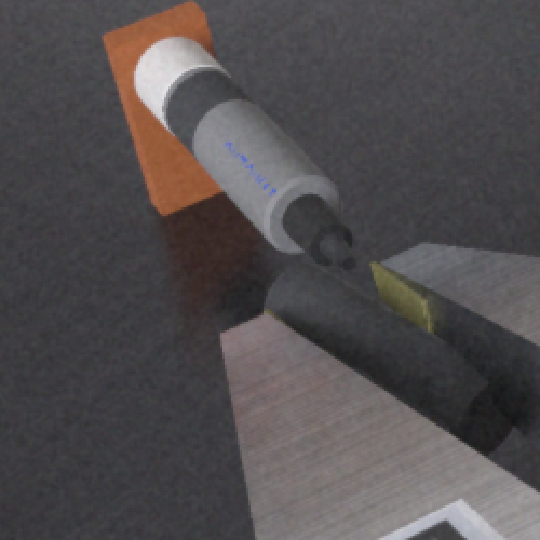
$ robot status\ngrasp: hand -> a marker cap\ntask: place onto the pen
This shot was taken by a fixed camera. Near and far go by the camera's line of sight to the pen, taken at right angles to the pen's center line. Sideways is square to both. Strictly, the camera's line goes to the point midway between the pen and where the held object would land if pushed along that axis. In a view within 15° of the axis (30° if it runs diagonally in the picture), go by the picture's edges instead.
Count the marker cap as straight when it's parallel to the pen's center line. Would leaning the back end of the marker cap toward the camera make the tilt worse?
No
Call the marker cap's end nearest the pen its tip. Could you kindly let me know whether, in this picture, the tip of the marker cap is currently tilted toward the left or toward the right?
The tip is tilted toward the left.
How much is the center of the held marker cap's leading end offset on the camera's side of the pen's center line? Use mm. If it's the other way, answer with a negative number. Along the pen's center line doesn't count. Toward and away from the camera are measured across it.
5.9
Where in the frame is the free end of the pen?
(349, 263)
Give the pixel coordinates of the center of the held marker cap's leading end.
(293, 299)
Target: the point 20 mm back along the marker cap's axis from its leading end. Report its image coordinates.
(405, 368)
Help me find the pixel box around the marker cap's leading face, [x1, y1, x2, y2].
[261, 261, 324, 337]
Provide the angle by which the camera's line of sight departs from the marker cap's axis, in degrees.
50
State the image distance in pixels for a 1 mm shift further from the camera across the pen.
6.1
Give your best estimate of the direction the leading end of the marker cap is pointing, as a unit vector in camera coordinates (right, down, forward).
[-0.70, -0.43, 0.57]
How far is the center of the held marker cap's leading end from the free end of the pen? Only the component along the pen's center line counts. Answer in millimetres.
5.2 mm
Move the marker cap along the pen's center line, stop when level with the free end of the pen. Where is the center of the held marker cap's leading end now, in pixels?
(276, 280)
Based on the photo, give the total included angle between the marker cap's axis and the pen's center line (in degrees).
17
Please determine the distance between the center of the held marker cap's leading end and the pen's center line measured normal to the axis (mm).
10.1
